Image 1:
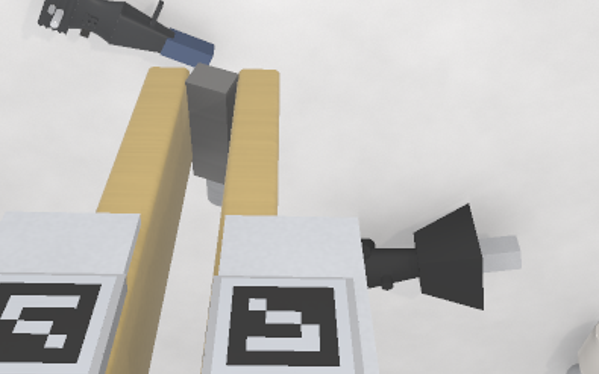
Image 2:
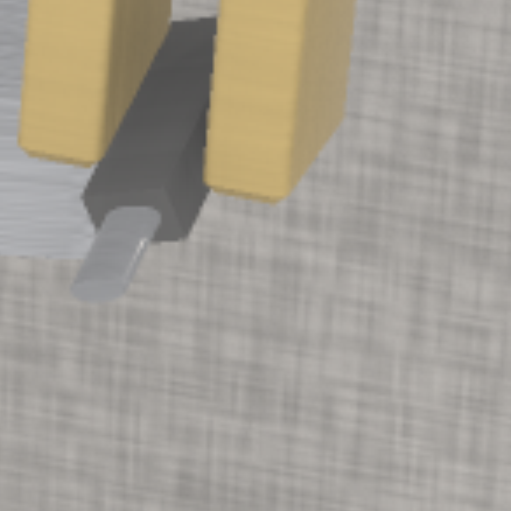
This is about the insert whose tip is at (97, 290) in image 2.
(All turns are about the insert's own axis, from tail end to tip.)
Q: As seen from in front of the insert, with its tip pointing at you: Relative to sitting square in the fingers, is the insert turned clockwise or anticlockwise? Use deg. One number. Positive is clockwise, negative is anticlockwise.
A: -21
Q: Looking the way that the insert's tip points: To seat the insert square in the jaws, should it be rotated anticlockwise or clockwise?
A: Anticlockwise
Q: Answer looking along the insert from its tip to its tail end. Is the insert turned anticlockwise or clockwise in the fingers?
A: Anticlockwise
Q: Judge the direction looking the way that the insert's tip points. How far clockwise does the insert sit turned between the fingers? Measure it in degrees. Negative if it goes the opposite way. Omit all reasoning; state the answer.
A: +21
